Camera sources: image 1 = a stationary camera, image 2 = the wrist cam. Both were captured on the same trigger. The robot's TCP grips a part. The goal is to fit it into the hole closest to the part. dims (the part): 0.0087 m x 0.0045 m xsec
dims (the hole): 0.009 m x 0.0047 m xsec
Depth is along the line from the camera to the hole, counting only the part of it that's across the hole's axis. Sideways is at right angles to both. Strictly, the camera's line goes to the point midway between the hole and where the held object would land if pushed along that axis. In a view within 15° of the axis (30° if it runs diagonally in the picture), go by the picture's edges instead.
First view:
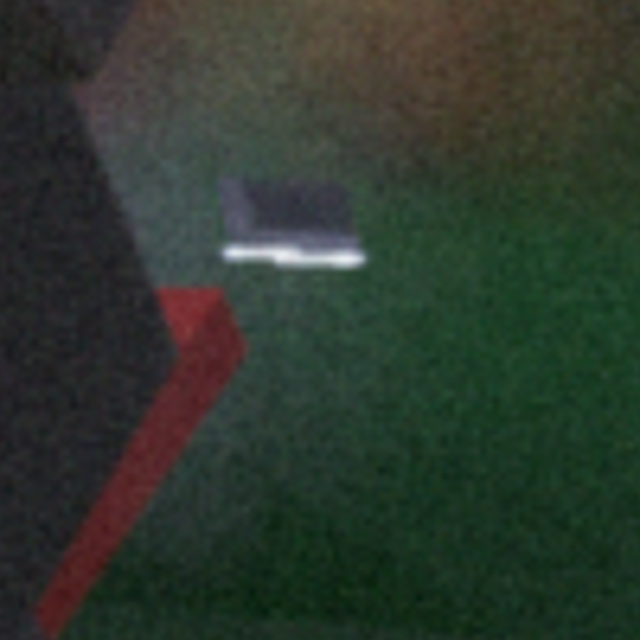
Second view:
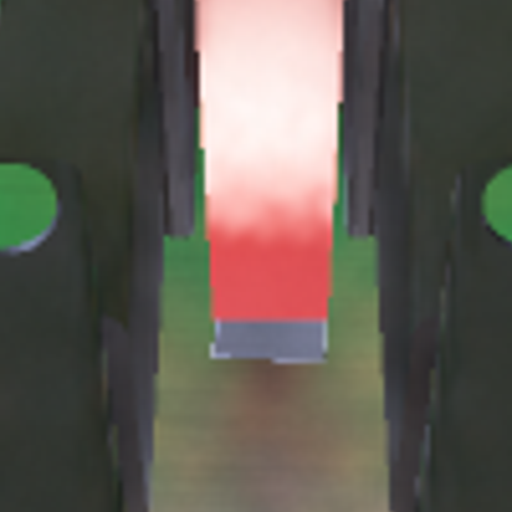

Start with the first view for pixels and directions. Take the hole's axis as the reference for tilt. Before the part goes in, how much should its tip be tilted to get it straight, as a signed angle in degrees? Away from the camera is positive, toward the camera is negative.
+8°

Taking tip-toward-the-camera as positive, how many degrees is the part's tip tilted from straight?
8 degrees

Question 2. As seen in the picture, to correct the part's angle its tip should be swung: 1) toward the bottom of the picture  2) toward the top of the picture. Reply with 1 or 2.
1
